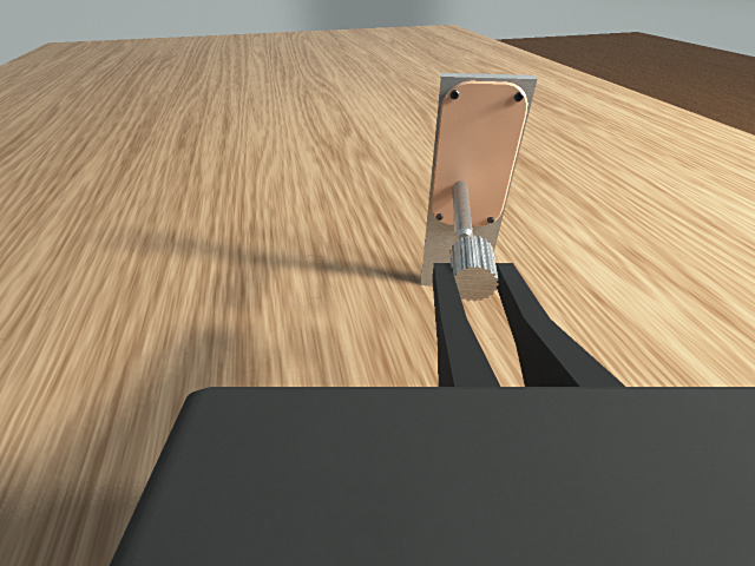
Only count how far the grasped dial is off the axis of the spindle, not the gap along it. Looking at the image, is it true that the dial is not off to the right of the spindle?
No
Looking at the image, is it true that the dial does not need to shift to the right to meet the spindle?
Yes
